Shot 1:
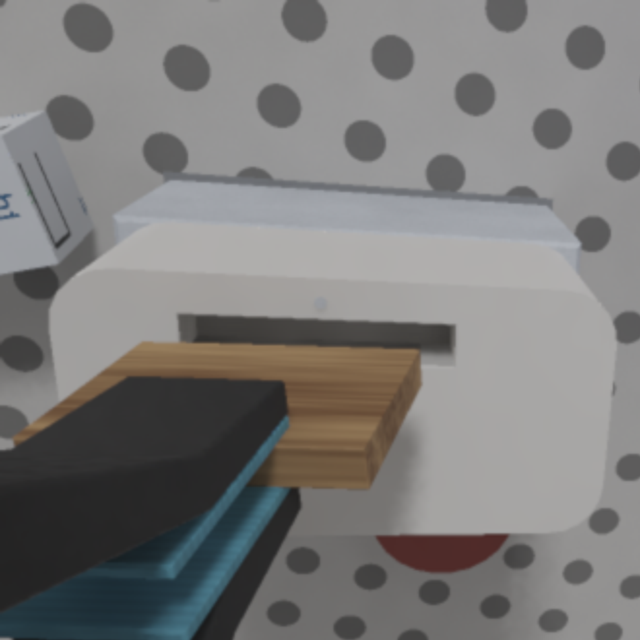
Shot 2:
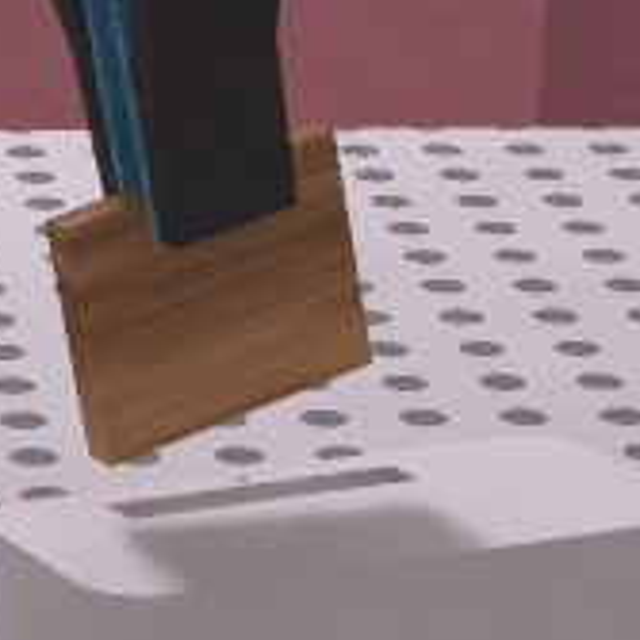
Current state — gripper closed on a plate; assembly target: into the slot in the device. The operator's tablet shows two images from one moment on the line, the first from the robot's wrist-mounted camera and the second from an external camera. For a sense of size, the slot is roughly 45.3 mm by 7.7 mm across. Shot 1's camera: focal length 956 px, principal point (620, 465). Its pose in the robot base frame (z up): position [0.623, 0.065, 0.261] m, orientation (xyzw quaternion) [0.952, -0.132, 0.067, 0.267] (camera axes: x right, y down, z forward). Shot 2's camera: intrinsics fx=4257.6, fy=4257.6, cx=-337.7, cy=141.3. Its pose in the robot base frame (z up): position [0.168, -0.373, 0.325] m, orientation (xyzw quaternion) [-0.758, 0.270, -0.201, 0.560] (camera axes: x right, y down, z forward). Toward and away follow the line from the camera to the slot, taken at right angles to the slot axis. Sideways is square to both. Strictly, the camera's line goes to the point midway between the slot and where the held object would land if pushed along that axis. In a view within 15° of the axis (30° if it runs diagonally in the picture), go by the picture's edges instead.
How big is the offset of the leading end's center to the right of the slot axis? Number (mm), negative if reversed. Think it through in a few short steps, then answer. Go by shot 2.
Leading end at (232, 409), slot at (264, 491)
Gap along the axis ≈ 12.6 mm
Pushed straight in, it lands at (233, 496)
Its miss has a component of 31.0 px to the left
Scale that way ≈ 7.14 px/mm
Offset = 31.0 / 7.14 = 4.3 mm
Final answer: -4.3
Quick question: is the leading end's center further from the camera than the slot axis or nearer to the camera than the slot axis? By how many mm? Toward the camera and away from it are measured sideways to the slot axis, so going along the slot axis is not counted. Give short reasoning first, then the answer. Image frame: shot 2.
Shot 2: leading end at (232, 409), slot at (264, 491)
Shot 1: leading end at (283, 362), slot at (321, 341)
Let g be the gap along the axis, d the offset away from shot 2's camera, and s the offset to the right in shot 2
s ≈ -4.3 mm
In shot 2 it looks 11.5 mm out along the axis: 0.96 g + 0.28 d = 11.5
In shot 1 it looks 4.8 mm out along the axis: 0.29 g - 0.93 d + 0.22 s = 4.8
Solving: g = 12.6 mm, d = -2.2 mm
Final answer: Nearer, 2.2 mm
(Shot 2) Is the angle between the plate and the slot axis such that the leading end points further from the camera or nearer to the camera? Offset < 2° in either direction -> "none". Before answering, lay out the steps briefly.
If it were straight, the plate would be seen about 75° from end-on
It's seen about 66° from end-on
Its tail end leans 75 - 66 = 9° nearer to the camera, so its leading end points further from the camera
Final answer: Further
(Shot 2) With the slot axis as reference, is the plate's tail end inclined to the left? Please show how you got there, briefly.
Leading end at (232, 409)
20 mm back along its center line: (209, 280)
If it were straight, that would be at (231, 271)
The difference has a component of 22.0 px to the left
At about 7.24 px/mm, that's 22.0 / 7.24 = 3.0 mm
Its tail end leans asin(3.0 / 20) = 9° that way, so its leading end points to the right
Final answer: Yes
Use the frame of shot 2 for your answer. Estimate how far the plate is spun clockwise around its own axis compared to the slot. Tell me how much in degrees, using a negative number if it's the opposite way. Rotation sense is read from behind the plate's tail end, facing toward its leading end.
-4
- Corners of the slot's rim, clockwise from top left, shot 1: (177, 314), (456, 325), (454, 366), (180, 359)
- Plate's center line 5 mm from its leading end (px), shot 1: (273, 374)
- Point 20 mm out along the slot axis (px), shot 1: (312, 378)
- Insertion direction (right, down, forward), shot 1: [-0.21, -0.40, 0.89]
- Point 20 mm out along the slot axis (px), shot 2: (263, 354)
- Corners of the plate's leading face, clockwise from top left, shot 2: (89, 456), (350, 352), (373, 363), (110, 468)
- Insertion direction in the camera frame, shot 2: [0.03, 0.98, 0.20]
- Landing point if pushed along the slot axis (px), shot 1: (291, 340)
